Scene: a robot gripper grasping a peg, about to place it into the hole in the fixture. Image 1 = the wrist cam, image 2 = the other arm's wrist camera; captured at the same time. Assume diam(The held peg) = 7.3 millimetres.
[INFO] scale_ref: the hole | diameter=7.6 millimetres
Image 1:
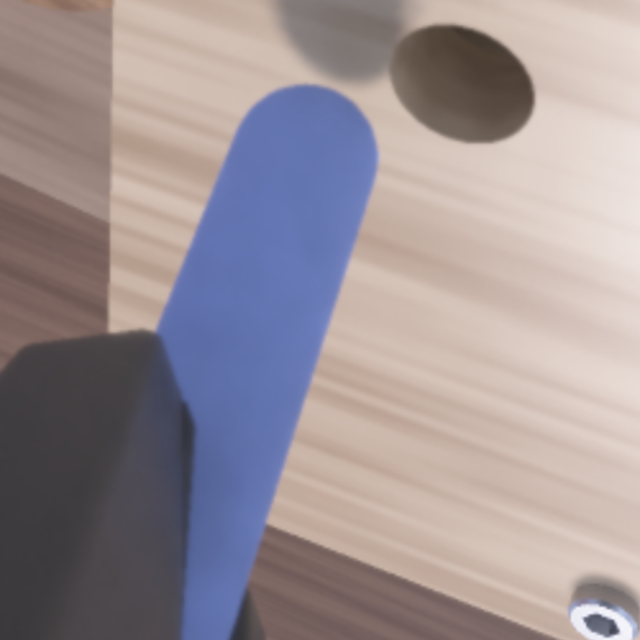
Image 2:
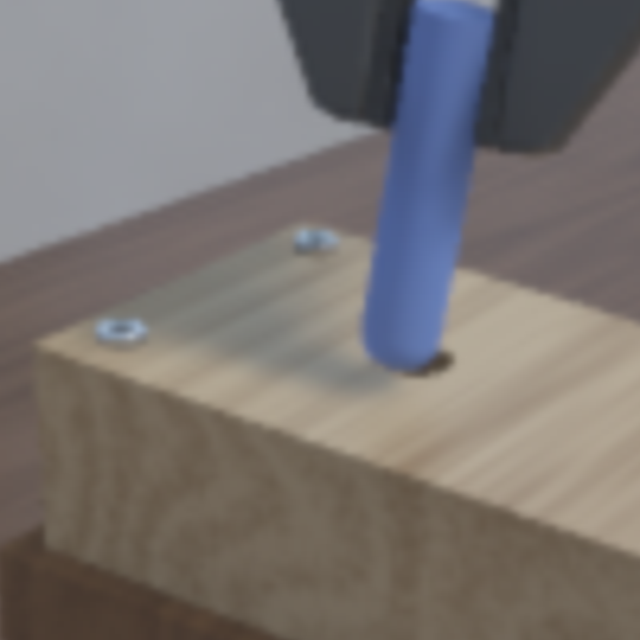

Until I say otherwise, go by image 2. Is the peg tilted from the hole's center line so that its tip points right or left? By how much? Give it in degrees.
left, 8°
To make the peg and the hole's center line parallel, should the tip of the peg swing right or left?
right
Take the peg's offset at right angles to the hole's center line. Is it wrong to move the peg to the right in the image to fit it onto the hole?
No
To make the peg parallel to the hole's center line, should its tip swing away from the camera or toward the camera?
away
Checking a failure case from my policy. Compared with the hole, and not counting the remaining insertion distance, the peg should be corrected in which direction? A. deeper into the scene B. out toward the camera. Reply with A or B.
A
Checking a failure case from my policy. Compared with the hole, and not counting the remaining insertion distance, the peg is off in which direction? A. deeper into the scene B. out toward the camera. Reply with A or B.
B
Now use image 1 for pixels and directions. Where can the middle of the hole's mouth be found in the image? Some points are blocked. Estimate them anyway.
(461, 85)
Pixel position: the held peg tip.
(323, 105)
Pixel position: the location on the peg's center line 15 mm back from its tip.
(236, 347)
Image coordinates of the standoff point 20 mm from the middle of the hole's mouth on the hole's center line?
(318, 383)
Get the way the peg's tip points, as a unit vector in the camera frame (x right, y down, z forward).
[0.27, -0.68, 0.68]
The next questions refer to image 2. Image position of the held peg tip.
(394, 367)
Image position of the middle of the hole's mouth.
(413, 359)
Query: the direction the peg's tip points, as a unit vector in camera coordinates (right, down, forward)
[-0.23, 0.88, 0.42]
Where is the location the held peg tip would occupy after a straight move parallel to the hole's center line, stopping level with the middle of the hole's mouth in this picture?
(394, 389)
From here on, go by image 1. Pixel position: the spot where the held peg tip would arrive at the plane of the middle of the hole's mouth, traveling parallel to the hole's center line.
(338, 79)
